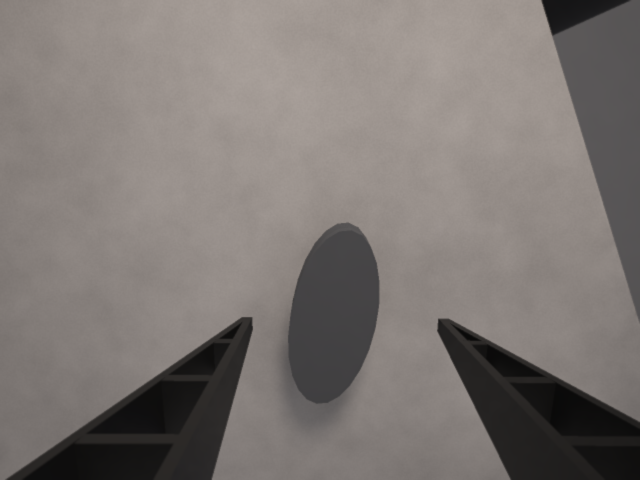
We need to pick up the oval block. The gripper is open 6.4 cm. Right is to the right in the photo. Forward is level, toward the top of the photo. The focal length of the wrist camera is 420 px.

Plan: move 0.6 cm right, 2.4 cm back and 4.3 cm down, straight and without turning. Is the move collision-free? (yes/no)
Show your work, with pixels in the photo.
Path of the gripper's tip: (345, 324) to (350, 332)
Height above the table: 8.4 cm to 4.2 cm
Nothing is in the way.
Answer: yes
